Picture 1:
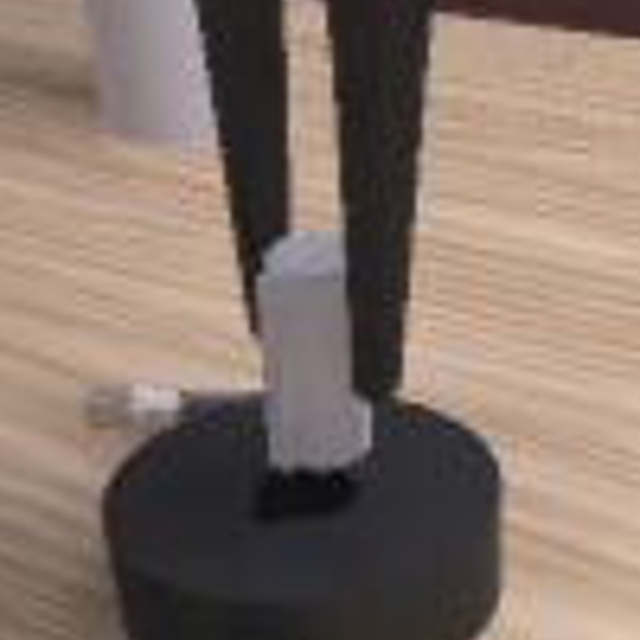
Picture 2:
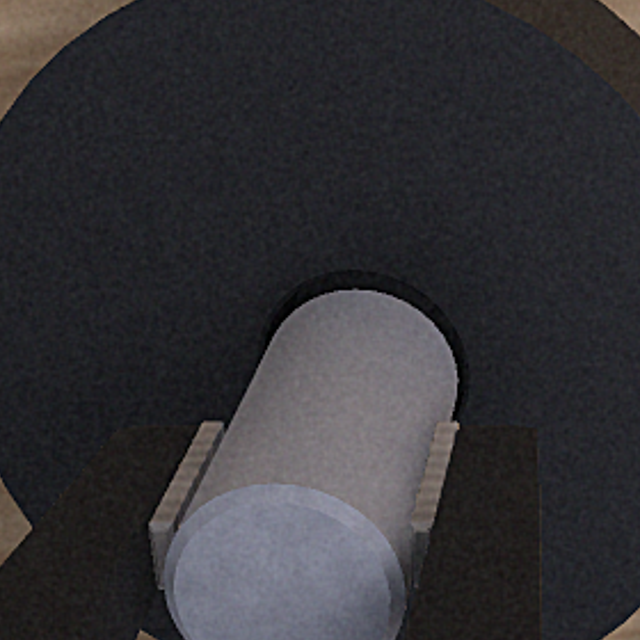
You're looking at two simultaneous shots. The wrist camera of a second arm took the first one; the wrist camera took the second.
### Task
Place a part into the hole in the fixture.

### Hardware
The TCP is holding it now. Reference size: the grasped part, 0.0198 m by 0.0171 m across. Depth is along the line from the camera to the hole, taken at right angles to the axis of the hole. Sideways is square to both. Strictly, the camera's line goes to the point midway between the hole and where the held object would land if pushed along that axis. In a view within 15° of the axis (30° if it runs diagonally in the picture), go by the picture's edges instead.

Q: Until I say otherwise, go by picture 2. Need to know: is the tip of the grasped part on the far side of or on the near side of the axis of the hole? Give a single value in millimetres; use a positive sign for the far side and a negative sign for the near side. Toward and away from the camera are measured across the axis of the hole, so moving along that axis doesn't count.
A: -4
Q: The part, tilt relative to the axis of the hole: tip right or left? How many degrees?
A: 5° left
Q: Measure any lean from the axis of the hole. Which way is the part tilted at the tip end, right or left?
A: Left
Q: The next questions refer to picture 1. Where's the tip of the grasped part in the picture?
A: [324, 446]
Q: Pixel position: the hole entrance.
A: [306, 489]
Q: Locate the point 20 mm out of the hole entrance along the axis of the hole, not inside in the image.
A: [297, 394]
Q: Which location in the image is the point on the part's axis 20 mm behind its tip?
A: [319, 351]
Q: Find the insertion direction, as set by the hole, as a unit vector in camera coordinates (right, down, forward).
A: [0.05, 0.79, 0.61]
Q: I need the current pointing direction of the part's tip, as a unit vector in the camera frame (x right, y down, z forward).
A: [0.01, 0.74, 0.67]
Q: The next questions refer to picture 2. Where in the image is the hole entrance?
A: [362, 372]
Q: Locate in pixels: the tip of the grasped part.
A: [363, 374]
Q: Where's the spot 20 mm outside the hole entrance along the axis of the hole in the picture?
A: [307, 461]
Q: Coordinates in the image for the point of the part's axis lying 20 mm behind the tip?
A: [326, 477]
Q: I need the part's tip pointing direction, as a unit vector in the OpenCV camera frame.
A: [0.00, -0.43, 0.90]
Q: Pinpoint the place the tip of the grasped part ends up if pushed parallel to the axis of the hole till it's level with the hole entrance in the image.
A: [385, 339]
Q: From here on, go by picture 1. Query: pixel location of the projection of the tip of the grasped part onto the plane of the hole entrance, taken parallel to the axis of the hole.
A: [328, 487]
